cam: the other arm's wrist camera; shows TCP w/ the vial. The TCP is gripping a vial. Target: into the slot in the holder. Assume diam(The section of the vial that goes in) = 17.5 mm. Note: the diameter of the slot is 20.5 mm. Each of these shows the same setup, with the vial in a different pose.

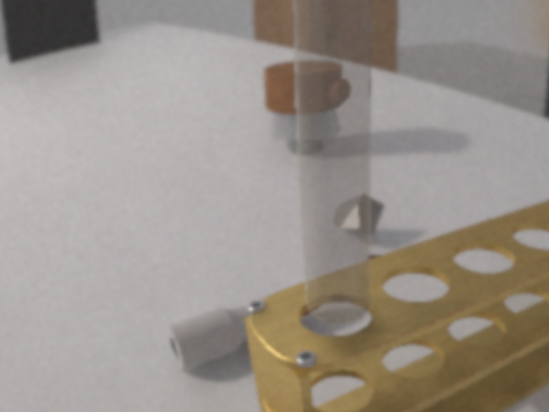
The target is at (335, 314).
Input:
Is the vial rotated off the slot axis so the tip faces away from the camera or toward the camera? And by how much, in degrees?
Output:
1 degree toward
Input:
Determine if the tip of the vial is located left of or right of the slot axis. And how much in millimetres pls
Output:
1 mm right
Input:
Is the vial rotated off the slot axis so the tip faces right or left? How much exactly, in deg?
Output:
0 degrees
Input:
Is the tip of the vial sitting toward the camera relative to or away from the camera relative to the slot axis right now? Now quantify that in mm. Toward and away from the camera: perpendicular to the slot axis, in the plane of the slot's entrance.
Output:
1 mm away

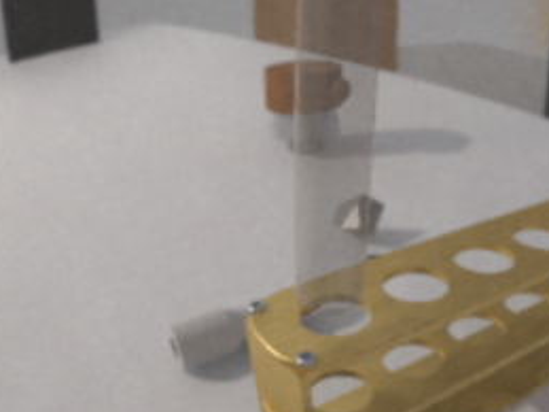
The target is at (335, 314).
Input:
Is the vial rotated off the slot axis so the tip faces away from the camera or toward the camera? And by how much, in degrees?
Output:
1 degree away
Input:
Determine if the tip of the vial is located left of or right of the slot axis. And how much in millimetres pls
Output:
1 mm left
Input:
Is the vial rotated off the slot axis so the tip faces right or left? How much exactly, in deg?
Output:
3 degrees left
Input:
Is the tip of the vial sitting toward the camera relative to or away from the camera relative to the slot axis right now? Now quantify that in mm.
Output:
9 mm toward

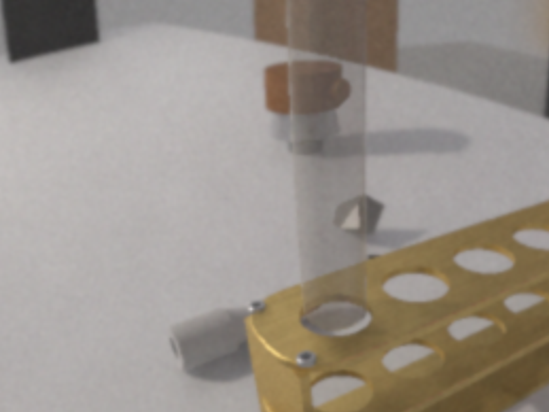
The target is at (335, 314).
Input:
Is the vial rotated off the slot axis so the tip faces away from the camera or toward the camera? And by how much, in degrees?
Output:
0 degrees
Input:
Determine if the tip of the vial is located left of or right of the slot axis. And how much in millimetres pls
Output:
0 mm
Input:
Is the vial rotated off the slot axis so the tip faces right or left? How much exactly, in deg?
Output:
0 degrees
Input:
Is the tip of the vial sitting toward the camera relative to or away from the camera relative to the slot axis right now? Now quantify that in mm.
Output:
0 mm

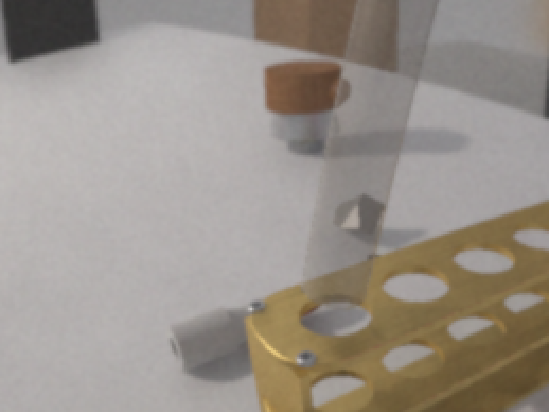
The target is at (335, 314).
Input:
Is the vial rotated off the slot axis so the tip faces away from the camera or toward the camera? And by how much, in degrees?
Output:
3 degrees toward
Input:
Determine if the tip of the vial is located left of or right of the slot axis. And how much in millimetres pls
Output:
0 mm
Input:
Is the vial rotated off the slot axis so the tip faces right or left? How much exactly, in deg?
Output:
12 degrees left
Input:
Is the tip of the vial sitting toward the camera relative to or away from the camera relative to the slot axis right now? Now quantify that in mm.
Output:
3 mm toward

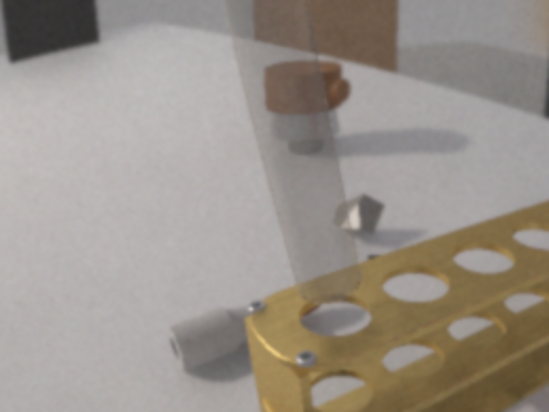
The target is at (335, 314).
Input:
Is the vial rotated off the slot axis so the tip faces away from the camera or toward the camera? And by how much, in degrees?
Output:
6 degrees away
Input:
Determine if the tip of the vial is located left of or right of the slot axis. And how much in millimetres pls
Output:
1 mm left
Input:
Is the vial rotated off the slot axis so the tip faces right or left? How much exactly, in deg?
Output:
9 degrees right

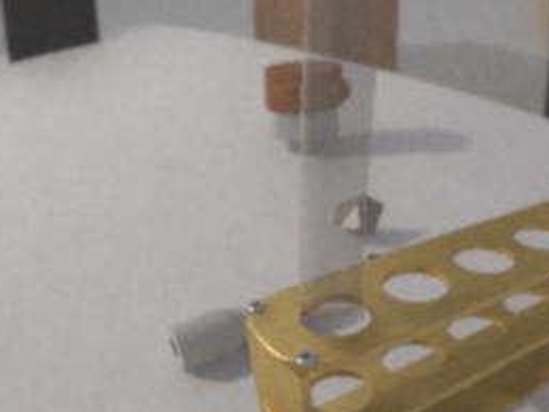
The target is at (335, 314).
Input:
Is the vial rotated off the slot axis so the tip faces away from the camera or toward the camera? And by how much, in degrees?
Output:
3 degrees toward
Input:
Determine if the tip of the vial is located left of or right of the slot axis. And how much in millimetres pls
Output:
1 mm left
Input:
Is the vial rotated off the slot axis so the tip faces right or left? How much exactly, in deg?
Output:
4 degrees left
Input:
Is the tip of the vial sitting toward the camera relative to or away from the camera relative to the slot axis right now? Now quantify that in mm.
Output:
4 mm away

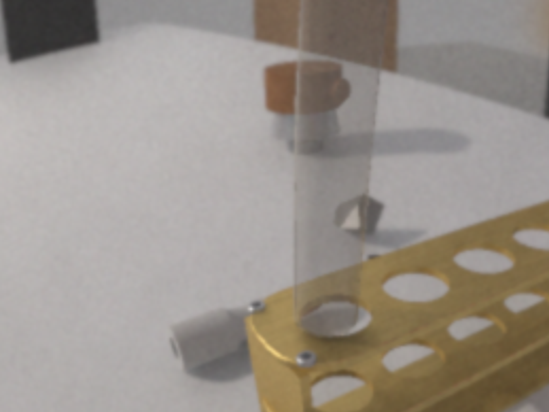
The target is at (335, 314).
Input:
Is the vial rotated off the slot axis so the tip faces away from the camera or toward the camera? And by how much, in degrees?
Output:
6 degrees away
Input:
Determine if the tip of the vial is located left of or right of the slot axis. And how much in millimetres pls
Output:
3 mm left
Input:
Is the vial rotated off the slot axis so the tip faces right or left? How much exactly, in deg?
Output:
4 degrees left
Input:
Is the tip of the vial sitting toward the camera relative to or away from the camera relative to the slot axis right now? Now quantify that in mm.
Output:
3 mm toward

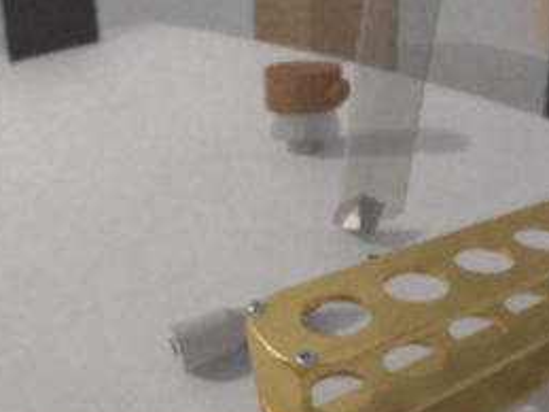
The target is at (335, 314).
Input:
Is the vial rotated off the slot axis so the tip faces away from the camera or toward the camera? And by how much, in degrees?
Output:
1 degree toward
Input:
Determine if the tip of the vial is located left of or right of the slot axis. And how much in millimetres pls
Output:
10 mm right
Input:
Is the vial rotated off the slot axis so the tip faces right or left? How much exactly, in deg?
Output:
8 degrees left
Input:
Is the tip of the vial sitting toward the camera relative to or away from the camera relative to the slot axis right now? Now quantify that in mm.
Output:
8 mm away
